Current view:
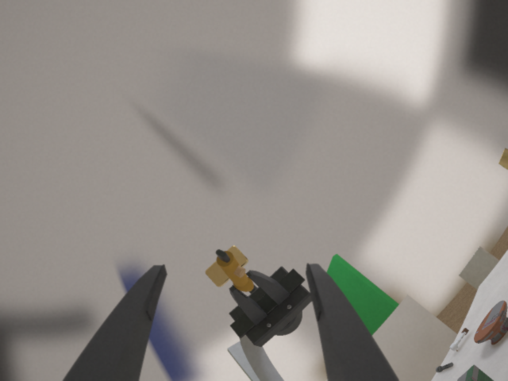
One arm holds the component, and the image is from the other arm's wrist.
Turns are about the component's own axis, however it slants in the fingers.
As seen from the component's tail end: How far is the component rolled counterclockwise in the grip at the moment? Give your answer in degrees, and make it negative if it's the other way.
-19.9
